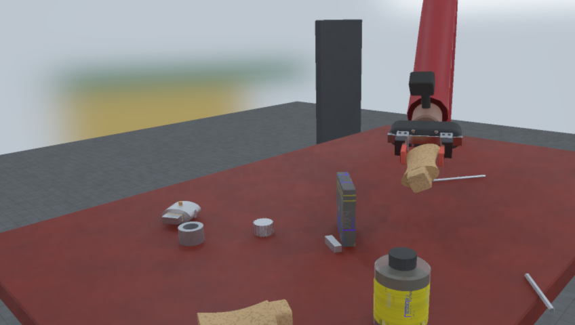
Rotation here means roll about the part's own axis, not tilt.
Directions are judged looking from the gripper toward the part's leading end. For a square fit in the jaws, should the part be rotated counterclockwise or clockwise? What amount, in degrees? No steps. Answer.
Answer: 26.3° counterclockwise

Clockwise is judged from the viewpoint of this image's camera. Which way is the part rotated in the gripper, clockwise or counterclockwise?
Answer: Counterclockwise

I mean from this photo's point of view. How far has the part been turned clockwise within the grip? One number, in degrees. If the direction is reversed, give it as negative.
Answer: -26.3
